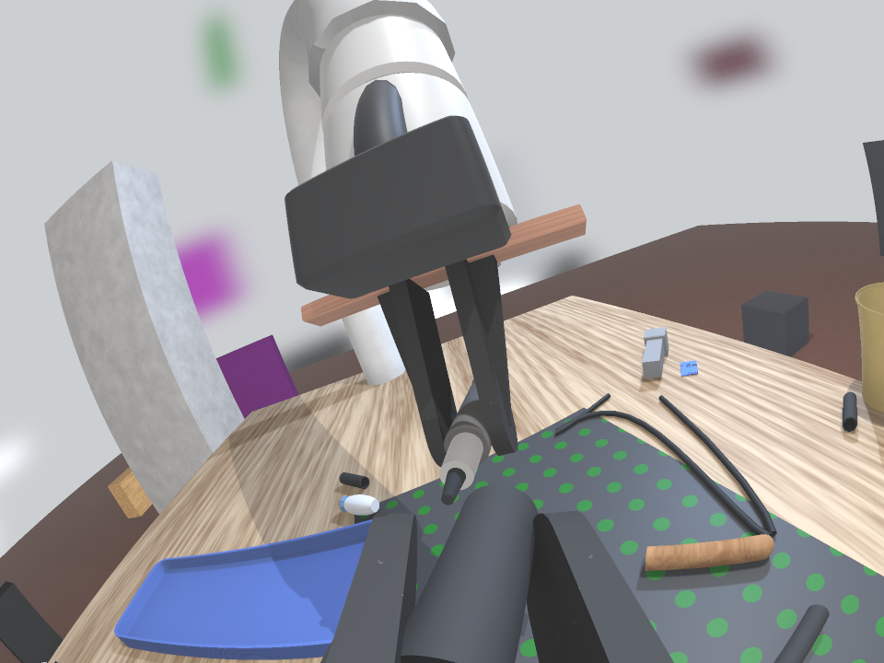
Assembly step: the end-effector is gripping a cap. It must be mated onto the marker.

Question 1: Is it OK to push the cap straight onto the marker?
Not yet. Tilt the cap's tail end 4° to the right, pivoting on its leading end. Move the cap 9.6 mm to the left and 9.1 mm further from the camera. Then slide it straight on.
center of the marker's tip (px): x=447, y=499
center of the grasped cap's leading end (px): x=500, y=514
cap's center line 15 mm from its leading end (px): x=480, y=581
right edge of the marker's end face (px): x=453, y=501
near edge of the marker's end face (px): x=448, y=494
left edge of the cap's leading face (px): x=463, y=504
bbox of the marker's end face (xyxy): [441, 494, 453, 505]
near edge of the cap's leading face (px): x=509, y=484
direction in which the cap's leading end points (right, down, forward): [0.28, -0.13, 0.95]
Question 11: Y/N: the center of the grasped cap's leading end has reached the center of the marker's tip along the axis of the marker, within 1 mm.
no
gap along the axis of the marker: 13.0 mm
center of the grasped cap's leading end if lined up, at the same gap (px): x=431, y=540
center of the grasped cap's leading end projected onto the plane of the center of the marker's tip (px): x=505, y=474
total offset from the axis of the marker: 13.2 mm
